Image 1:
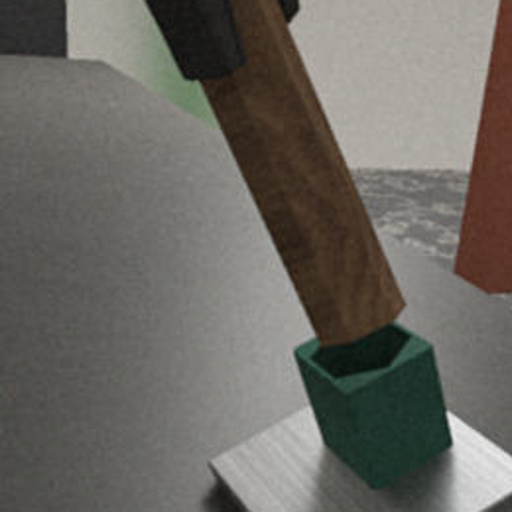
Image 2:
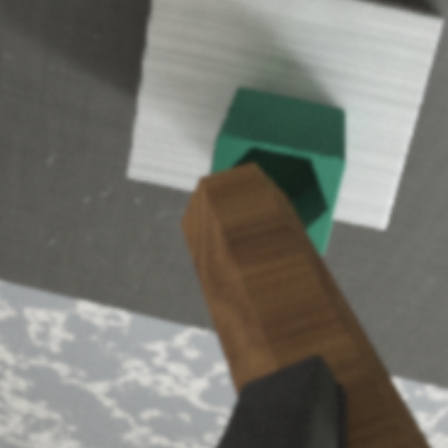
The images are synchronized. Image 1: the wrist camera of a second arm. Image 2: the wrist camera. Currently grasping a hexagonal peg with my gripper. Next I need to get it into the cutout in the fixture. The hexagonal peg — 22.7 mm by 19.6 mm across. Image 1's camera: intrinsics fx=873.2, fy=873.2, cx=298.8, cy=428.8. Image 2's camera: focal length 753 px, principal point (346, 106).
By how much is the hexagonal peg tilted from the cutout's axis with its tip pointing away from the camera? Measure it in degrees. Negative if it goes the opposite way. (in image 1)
-19.9
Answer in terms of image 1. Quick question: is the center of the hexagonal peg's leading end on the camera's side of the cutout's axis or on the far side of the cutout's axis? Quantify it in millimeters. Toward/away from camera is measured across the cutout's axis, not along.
camera's side, 7 mm
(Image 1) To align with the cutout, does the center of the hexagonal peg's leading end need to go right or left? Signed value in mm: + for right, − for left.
-2
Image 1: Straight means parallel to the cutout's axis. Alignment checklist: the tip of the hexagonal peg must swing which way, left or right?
left
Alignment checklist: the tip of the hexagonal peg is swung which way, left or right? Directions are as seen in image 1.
right
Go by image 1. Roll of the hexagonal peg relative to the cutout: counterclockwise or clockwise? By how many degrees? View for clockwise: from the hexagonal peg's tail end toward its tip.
counterclockwise, 18.6°
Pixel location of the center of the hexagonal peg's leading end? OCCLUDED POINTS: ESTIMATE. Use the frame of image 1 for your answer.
(364, 326)
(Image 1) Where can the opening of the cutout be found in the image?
(360, 347)
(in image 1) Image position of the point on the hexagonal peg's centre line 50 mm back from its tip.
(273, 122)
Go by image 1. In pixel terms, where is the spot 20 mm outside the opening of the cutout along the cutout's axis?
(341, 278)
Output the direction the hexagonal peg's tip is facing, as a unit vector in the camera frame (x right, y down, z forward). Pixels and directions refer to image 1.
[0.42, 0.87, 0.27]
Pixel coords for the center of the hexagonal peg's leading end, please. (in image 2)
(233, 208)
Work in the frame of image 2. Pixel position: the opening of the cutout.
(271, 197)
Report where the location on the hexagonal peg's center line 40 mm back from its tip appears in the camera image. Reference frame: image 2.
(290, 333)
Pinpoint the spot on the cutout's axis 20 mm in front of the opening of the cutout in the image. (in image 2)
(262, 243)
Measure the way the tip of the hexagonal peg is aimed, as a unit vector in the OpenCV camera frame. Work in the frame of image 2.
[-0.36, -0.40, 0.84]
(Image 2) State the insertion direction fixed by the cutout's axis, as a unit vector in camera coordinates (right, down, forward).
[0.00, -0.35, 0.94]
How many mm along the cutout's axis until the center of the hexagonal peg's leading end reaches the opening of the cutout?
10 mm
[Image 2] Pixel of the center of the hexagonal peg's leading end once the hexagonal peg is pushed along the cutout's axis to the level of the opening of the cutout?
(240, 187)
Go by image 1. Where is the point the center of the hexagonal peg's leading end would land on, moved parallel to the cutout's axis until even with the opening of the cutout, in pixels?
(373, 359)
